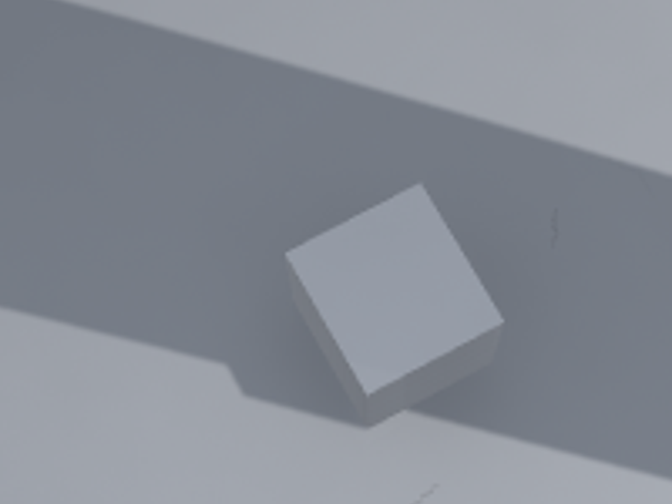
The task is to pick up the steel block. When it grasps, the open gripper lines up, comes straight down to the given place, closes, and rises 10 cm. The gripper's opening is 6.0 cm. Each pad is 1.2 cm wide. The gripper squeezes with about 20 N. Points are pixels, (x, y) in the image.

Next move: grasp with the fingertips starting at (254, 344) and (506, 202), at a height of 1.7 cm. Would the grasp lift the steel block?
Yes
